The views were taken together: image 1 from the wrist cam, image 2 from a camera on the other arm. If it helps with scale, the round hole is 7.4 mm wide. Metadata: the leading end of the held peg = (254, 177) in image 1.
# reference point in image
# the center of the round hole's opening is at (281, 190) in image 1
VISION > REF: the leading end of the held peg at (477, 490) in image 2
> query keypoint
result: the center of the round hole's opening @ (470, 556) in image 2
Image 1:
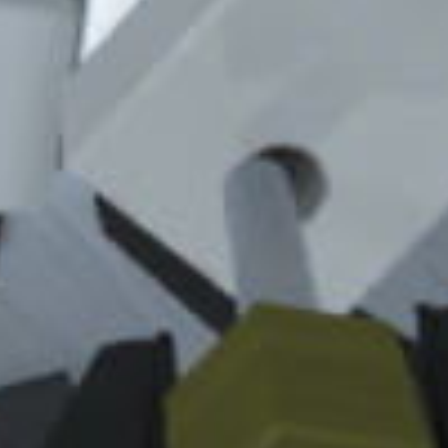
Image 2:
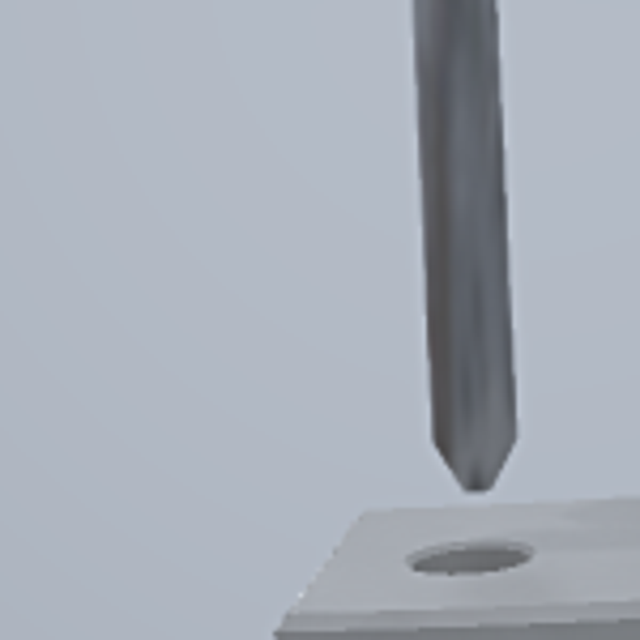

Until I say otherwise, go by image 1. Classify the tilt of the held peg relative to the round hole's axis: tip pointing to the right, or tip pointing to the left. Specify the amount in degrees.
Right, 1°

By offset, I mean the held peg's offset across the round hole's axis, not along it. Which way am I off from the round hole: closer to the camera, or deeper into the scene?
Closer to the camera.

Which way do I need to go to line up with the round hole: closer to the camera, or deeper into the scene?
Deeper into the scene.

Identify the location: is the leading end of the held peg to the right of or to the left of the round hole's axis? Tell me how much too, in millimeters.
Left, 1.8 mm

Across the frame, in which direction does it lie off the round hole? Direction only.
left

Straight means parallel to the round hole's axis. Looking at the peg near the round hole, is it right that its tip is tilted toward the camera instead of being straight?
No

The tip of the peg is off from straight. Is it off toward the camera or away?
away
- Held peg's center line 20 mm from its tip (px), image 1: (271, 267)
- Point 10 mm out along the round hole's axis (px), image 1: (295, 239)
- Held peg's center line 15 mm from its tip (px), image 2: (466, 255)
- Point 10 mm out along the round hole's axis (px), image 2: (457, 400)
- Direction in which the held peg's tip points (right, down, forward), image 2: [0.05, 0.99, -0.09]
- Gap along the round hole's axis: 3.4 mm
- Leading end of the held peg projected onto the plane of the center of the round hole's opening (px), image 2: (481, 542)
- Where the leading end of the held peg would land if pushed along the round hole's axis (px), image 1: (250, 161)
